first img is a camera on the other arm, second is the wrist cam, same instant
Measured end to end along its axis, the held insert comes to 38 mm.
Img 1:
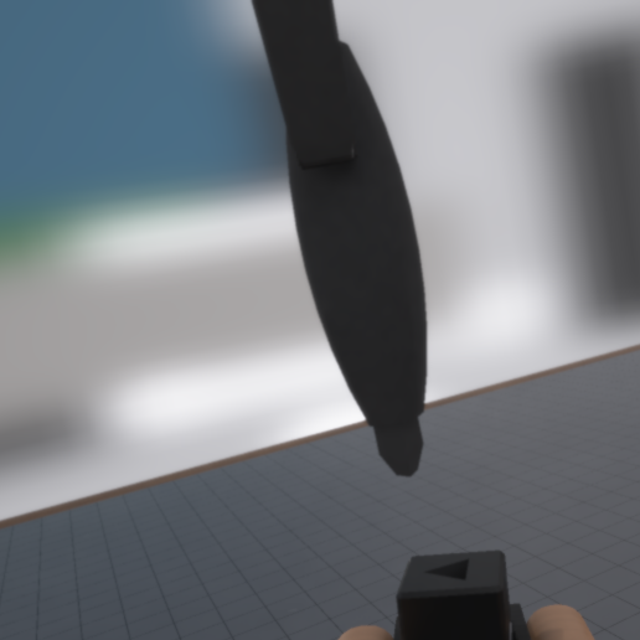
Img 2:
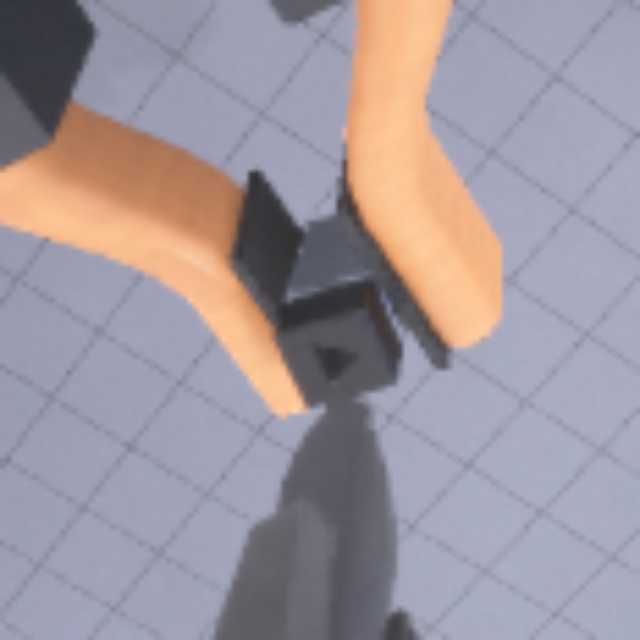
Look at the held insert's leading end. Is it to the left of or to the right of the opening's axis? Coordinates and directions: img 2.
right
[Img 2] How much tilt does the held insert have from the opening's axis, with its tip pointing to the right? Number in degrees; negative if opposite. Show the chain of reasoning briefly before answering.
Tip at x=346, y=401
10 mm back along its center line: x=341, y=462
If it were straight, that would be at x=331, y=466
The difference has a component of 8.3 px to the right
At about 11.99 px/mm, that's 8.3 / 11.99 = 0.7 mm
Its rear end leans asin(0.7 / 10) = 4° that way, so its tip points to the left
Answer: -4
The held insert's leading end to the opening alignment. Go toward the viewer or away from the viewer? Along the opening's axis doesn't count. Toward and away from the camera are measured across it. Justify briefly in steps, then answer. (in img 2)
Img 2: tip at x=346, y=401, opening at x=334, y=361
Img 1: tip at x=408, y=474, opening at x=452, y=570
Let g be the gap along the axis, d the offset away from img 2's camera, and s the offset to the right in img 2
s ≈ 1.8 mm
In img 2 it looks 3.2 mm out along the axis: 0.54 g + 0.84 d - 0.01 s = 3.2
In img 1 it looks 8.8 mm out along the axis: 0.92 g + 0.3 d + 0.26 s = 8.8
Solving: g = 9.9 mm, d = -2.5 mm
Answer: away
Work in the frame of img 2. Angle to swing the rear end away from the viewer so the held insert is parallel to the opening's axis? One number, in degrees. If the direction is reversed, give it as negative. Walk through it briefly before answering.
If it were straight, the held insert would be seen about 34° from end-on
It's seen about 31° from end-on
Its rear end leans 34 - 31 = 3° toward the viewer, so its tip points away from the viewer
Answer: 3
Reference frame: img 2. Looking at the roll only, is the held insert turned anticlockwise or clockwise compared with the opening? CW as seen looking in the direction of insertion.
clockwise
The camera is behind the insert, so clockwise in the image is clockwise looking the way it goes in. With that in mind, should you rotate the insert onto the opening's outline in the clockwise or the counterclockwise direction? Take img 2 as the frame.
Rotate it in the counterclockwise direction.
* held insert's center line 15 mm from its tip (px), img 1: x=374, y=312
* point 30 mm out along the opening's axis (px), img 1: x=419, y=248
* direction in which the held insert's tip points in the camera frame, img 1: [0.19, 0.97, 0.12]
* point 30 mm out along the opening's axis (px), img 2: x=287, y=560
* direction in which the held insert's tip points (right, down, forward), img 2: [-0.02, -0.47, 0.88]
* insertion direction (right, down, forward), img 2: [0.07, -0.51, 0.86]
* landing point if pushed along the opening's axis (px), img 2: x=359, y=343
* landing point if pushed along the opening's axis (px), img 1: x=419, y=577
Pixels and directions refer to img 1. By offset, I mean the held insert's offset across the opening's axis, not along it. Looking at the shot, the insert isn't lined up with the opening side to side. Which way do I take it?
Right
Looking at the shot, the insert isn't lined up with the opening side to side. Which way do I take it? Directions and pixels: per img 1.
Right
